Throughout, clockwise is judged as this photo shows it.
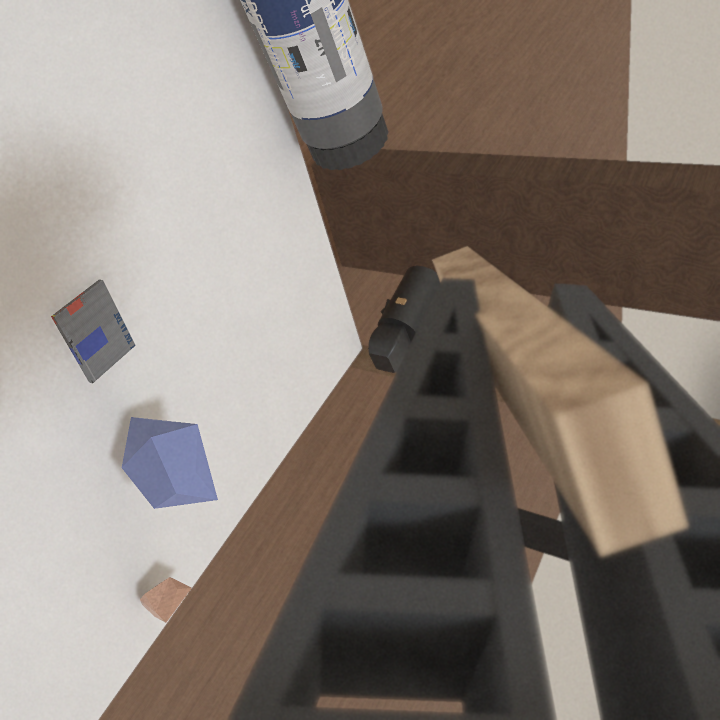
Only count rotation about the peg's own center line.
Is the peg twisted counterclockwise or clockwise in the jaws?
counterclockwise

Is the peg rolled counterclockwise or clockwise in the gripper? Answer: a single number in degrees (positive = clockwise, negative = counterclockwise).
-24
